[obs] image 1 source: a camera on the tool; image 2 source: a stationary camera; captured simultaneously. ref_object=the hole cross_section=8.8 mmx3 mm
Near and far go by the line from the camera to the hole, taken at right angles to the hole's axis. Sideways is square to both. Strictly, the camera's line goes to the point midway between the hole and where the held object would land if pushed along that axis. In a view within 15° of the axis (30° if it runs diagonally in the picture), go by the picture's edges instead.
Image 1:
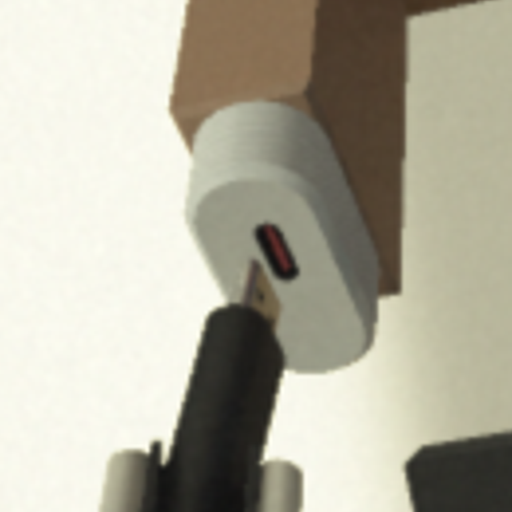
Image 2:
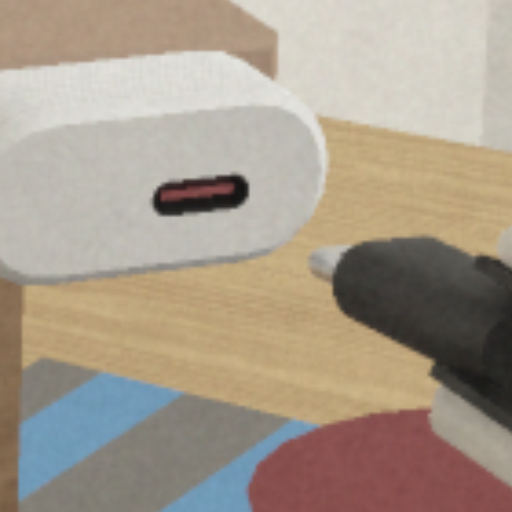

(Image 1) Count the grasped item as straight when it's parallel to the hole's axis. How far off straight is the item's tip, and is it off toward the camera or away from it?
5°, toward the camera
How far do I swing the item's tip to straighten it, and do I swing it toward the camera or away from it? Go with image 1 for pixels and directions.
5°, away from the camera
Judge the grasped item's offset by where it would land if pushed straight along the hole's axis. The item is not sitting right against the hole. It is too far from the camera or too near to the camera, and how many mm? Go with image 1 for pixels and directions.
Too near to the camera, by 7.8 mm.
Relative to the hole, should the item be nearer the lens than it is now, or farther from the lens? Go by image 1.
Farther
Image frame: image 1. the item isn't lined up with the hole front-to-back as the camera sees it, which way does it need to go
back, away from the camera
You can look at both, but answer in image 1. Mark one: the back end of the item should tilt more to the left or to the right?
right
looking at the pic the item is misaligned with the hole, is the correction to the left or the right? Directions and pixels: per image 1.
to the right
